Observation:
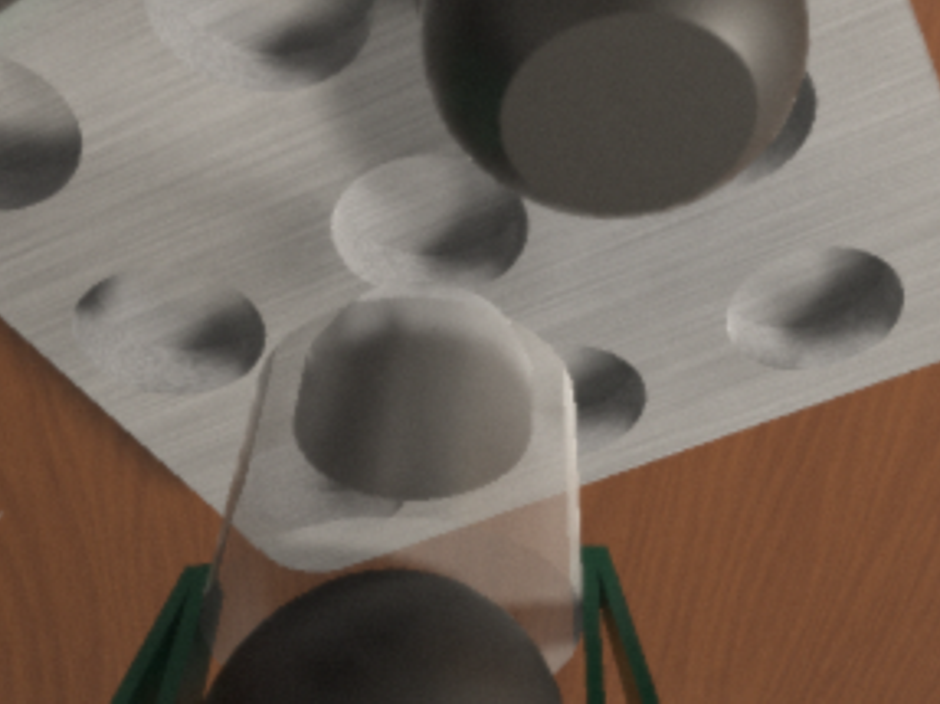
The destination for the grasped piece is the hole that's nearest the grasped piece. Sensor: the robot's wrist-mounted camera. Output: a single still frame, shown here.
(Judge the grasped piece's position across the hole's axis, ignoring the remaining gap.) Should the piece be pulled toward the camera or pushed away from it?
pushed

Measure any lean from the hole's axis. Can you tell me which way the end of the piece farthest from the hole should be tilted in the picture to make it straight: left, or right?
Right
